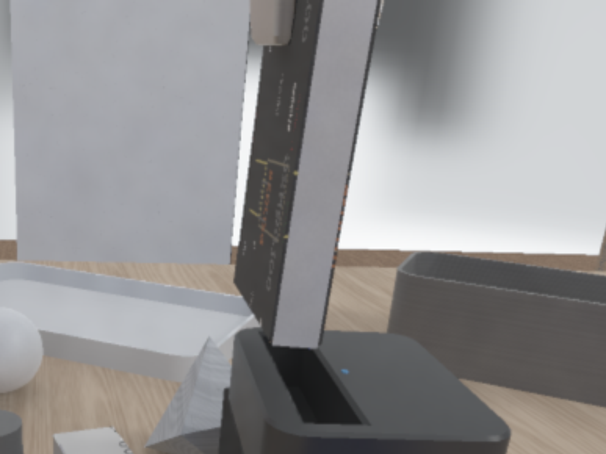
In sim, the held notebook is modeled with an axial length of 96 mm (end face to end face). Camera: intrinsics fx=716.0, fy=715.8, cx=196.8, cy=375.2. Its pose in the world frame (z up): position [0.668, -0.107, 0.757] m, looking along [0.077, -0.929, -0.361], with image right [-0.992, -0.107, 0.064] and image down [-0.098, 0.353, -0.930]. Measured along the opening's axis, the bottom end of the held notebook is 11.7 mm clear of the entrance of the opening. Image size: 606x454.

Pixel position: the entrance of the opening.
[305, 370]
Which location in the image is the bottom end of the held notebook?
[270, 312]
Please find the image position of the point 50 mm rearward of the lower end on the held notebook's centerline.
[296, 136]
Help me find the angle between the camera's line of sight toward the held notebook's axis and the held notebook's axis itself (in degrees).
77°
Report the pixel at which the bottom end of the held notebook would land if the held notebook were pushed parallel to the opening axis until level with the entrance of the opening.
[266, 349]
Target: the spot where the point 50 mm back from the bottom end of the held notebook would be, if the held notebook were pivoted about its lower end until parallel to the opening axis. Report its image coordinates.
[288, 136]
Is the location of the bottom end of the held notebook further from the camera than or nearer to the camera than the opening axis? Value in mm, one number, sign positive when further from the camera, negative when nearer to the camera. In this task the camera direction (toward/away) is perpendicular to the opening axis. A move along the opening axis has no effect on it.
14.9
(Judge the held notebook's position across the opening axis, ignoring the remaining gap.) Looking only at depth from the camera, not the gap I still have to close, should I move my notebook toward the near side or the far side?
Toward the near side.
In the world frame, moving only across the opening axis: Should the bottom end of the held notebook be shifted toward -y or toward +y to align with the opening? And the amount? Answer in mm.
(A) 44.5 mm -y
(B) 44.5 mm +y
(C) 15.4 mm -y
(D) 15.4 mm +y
D
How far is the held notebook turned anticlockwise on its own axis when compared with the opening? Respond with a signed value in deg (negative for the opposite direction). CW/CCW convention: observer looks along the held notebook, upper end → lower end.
1
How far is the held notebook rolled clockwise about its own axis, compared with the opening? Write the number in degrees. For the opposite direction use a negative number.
-1
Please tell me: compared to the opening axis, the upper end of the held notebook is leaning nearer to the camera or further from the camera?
Further
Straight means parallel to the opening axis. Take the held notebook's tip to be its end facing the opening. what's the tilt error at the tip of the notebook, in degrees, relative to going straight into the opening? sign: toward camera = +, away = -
+2°
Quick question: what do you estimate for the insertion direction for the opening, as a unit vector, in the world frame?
[0.00, 0.00, -1.00]
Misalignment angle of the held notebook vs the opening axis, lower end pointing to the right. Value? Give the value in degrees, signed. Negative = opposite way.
-2
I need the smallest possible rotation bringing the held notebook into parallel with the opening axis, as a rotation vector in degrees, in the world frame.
[-2, 2, 0]
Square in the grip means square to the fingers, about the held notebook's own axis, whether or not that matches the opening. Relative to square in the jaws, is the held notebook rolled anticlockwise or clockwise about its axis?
Clockwise
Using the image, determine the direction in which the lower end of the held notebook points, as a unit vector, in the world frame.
[0.04, 0.04, -1.00]
